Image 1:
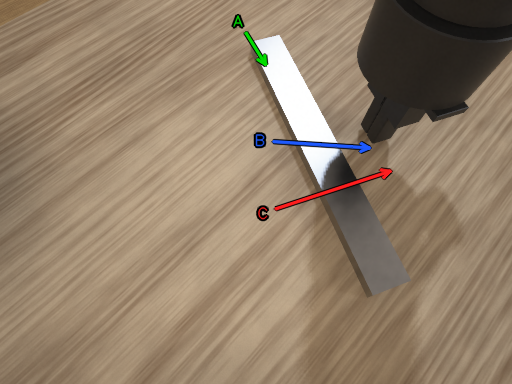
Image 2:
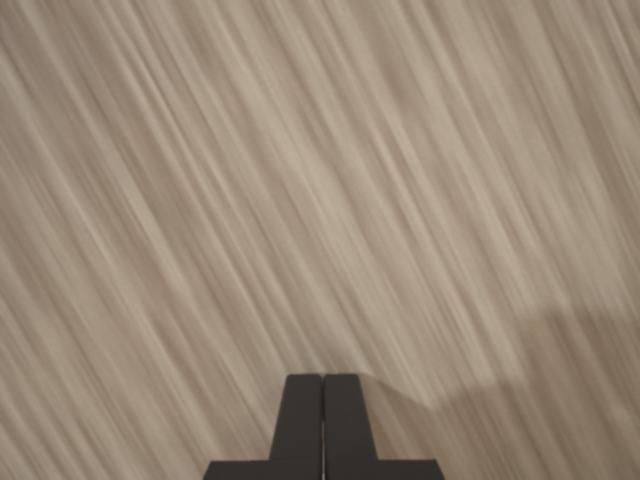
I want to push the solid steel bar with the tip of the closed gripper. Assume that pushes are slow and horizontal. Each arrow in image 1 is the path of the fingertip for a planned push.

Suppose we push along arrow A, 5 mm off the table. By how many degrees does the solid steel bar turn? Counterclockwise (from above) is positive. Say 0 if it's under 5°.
0
